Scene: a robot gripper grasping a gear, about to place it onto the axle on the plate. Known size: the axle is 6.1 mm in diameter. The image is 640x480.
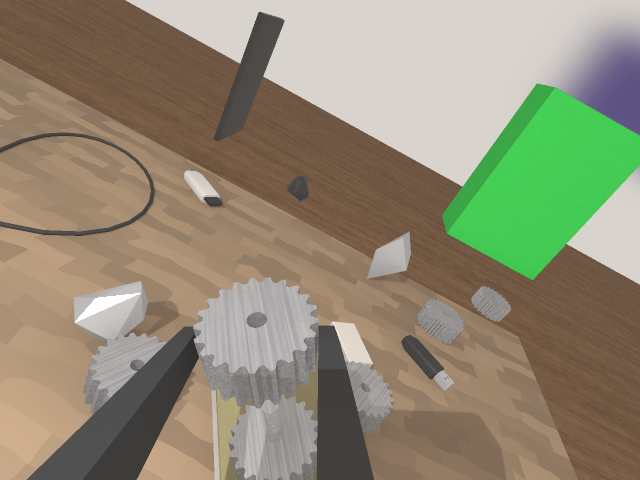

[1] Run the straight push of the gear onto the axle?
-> Yes. It's lined up and straight, so slide it straight on.

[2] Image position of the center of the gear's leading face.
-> (262, 354)

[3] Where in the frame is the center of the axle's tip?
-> (270, 406)

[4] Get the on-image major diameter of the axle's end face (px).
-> 16 px

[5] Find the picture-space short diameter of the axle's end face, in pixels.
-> 14 px

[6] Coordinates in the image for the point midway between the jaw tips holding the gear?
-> (260, 336)

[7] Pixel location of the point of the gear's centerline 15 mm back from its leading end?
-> (257, 325)

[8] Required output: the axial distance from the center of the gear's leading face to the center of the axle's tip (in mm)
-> 32.1 mm

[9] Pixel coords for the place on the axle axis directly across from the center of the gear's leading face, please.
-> (261, 354)

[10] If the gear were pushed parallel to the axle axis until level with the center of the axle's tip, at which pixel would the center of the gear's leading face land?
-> (270, 405)
